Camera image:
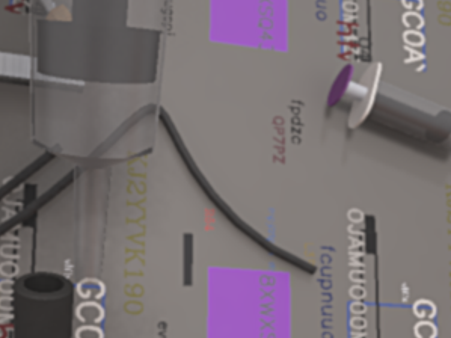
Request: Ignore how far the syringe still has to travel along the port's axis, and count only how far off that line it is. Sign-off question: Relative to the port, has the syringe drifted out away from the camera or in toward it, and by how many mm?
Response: Out away from the camera, 2.3 mm

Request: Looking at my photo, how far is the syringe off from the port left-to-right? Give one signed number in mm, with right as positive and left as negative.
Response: +7.3 mm

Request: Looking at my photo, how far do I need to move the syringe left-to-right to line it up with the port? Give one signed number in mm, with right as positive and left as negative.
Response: -7.3 mm
